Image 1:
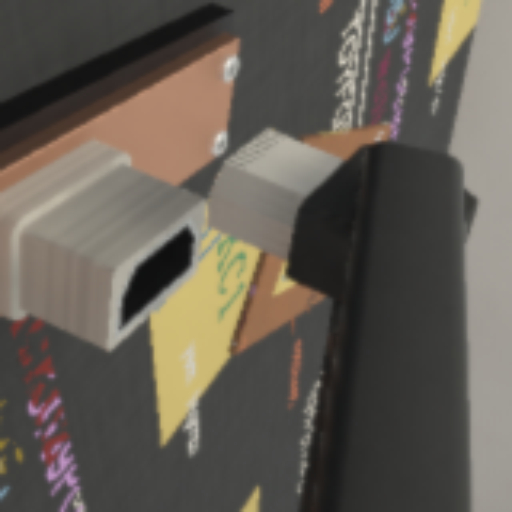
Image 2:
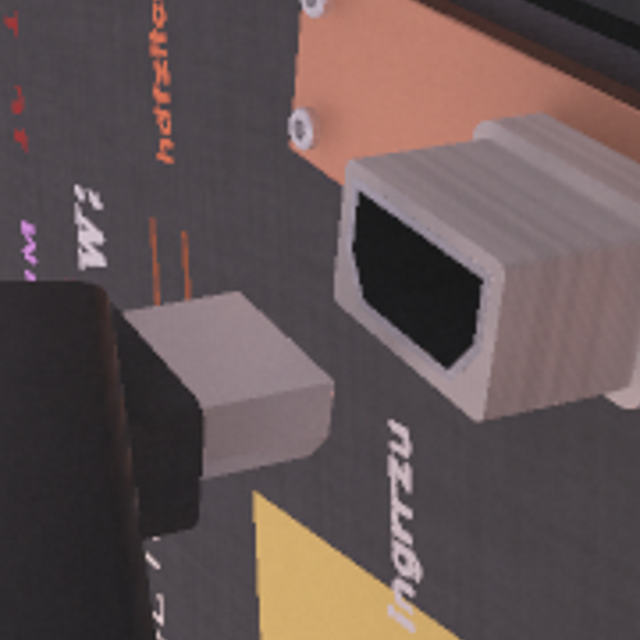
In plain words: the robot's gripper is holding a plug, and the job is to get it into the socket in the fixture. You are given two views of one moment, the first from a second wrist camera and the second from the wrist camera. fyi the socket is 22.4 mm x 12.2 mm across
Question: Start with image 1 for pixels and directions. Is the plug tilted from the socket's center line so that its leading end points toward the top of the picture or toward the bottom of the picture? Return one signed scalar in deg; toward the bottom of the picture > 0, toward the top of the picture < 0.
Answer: 0.0
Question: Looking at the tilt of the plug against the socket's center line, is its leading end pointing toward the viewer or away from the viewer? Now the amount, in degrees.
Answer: 0.0°
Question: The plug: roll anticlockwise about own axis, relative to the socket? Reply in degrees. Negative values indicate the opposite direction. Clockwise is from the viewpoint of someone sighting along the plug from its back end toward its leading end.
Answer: 0.0
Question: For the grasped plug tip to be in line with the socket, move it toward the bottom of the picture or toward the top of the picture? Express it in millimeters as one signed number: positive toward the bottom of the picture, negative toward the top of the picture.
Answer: 21.9
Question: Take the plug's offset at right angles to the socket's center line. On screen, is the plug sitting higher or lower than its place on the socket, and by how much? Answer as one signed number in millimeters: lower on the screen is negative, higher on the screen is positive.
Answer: +21.9 mm
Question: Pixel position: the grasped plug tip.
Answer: (241, 172)
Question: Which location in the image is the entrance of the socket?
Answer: (159, 271)
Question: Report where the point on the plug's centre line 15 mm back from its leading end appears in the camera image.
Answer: (315, 203)
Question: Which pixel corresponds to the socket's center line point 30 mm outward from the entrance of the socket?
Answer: (309, 338)
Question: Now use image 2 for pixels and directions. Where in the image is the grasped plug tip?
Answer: (281, 377)
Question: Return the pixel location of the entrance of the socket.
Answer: (410, 284)
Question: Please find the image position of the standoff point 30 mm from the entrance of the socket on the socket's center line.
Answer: (149, 332)
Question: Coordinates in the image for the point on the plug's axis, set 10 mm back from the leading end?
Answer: (204, 393)
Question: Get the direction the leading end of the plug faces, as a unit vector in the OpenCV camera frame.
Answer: [0.94, -0.14, 0.31]
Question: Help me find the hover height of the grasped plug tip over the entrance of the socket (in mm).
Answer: 6.4 mm
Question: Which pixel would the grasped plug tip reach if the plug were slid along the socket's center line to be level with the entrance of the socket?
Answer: (330, 367)
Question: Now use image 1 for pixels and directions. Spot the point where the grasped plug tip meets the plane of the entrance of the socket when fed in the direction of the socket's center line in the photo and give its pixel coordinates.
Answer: (210, 159)
